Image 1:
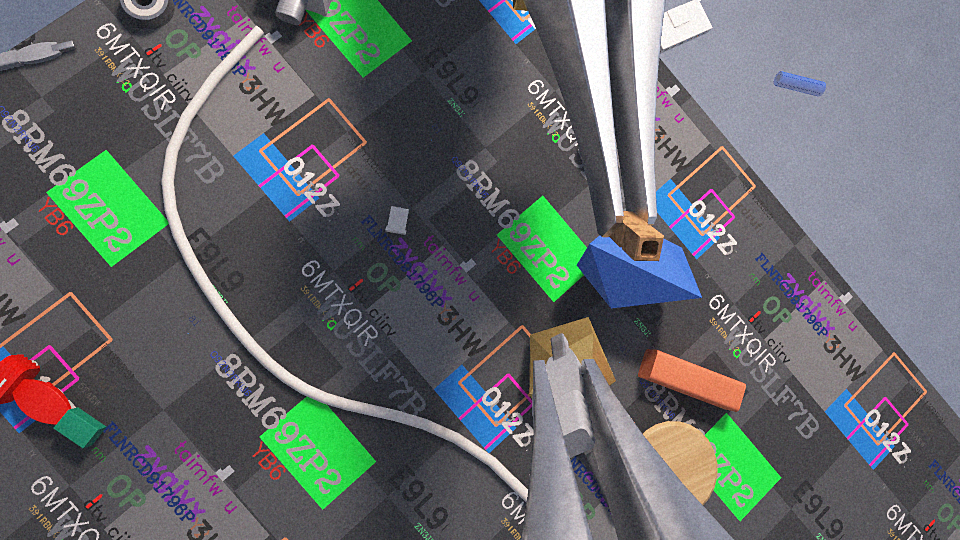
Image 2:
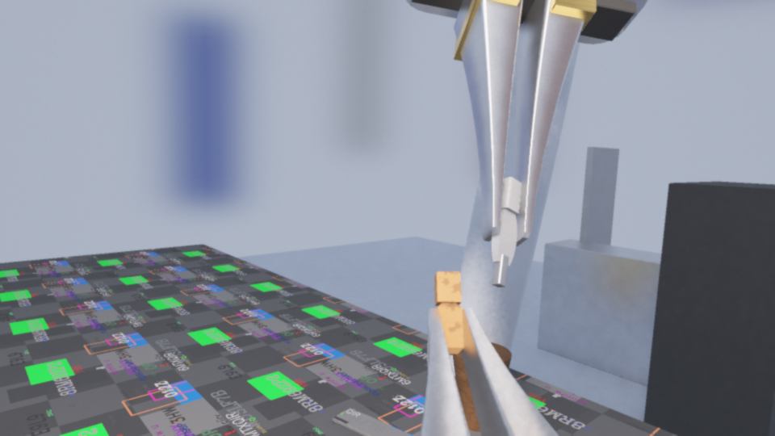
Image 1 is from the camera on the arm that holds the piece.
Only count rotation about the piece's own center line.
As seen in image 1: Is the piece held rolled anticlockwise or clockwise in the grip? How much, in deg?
anticlockwise, 30°
